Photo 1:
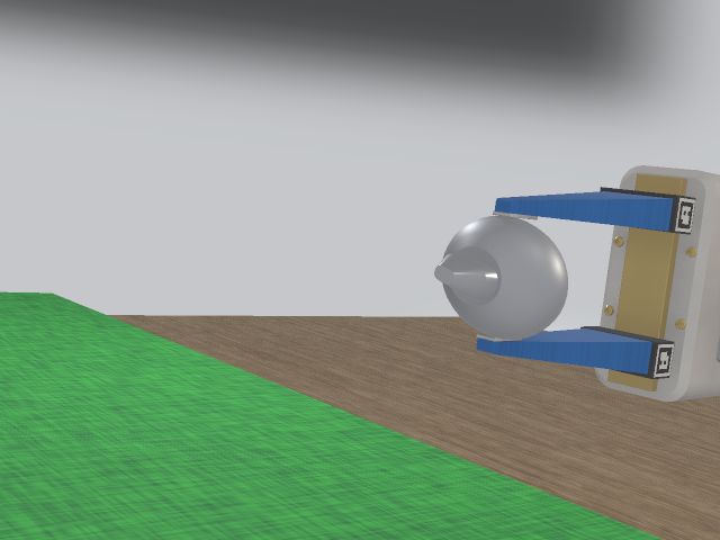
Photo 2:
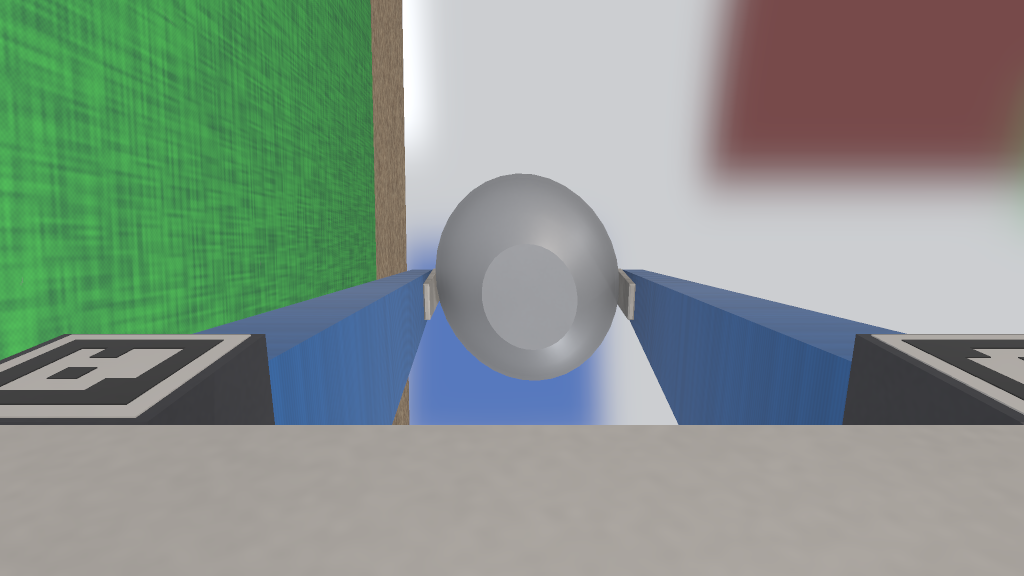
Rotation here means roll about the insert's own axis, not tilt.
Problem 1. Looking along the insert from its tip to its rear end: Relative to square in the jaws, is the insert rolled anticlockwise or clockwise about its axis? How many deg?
clockwise, 15 deg
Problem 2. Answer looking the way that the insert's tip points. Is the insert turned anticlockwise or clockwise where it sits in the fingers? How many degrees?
anticlockwise, 15 deg
